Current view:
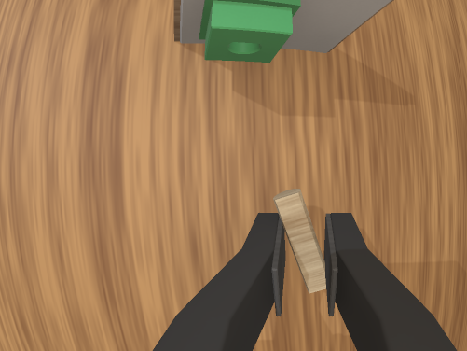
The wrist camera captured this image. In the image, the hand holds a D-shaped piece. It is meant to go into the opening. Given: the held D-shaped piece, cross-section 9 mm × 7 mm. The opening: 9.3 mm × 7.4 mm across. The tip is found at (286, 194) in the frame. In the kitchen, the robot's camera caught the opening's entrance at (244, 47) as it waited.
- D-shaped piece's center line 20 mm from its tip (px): (306, 249)
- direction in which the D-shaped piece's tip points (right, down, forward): [-0.30, -0.93, -0.23]
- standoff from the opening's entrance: 43.9 mm
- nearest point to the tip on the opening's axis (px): (248, 197)
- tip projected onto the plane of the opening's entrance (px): (280, 58)
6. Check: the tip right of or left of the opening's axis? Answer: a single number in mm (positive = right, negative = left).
+11.1
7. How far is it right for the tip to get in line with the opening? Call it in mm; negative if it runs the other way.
-11.1
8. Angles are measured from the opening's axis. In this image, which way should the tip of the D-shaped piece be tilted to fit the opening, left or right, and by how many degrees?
Right, 16 degrees
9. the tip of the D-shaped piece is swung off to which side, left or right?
left
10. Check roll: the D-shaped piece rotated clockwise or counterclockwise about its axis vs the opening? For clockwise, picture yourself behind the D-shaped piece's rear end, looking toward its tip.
counterclockwise
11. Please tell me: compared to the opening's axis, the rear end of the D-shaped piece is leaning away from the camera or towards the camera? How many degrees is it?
12 degrees away
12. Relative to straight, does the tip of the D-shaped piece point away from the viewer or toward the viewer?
toward
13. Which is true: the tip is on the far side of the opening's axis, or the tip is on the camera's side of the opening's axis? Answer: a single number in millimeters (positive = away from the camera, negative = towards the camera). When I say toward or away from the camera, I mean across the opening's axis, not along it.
+9.6
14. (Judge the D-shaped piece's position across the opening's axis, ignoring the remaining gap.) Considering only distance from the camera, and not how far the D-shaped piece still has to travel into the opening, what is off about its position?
It is too far from the camera
